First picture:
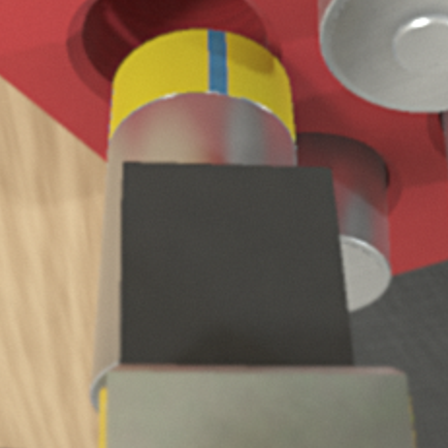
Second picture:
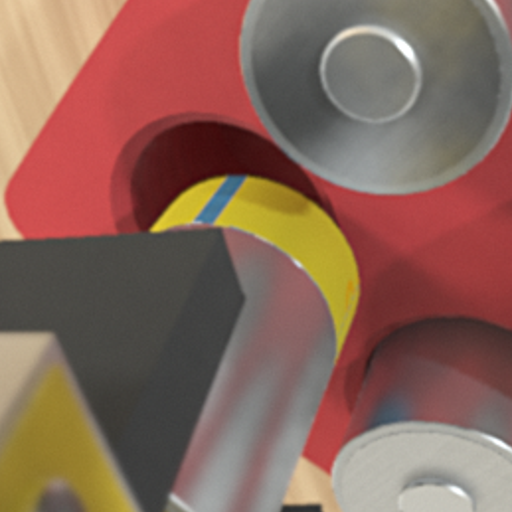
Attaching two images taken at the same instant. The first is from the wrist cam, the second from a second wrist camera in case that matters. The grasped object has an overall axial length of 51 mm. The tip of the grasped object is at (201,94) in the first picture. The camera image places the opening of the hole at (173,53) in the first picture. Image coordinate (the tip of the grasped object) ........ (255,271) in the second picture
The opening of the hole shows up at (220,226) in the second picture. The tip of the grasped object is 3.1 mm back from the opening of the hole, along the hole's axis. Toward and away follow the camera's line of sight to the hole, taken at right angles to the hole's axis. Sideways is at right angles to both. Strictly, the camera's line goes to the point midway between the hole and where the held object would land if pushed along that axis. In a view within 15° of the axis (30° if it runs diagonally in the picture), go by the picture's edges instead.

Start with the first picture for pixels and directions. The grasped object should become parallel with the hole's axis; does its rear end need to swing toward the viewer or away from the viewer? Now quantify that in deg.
Away, 3°
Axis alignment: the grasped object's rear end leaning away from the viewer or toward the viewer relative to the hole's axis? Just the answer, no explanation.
Toward
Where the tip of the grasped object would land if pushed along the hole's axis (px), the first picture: (202,78)
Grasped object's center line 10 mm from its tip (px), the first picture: (201,145)
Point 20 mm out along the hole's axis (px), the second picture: (156,318)
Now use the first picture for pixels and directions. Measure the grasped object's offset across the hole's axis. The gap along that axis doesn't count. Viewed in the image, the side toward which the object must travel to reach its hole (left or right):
Left
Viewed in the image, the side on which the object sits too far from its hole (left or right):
Right
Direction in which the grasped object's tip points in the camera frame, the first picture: [0.06, -0.82, 0.57]
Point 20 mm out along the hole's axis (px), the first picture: (162,162)
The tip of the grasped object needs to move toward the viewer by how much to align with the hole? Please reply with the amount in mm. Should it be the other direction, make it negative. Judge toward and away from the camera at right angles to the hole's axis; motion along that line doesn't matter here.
5
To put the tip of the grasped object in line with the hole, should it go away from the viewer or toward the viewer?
Toward
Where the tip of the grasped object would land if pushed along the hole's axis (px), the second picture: (264,257)
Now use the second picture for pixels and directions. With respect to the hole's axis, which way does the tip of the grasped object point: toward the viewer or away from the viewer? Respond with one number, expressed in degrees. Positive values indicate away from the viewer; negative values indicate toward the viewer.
5
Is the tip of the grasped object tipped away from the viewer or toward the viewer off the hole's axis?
Away
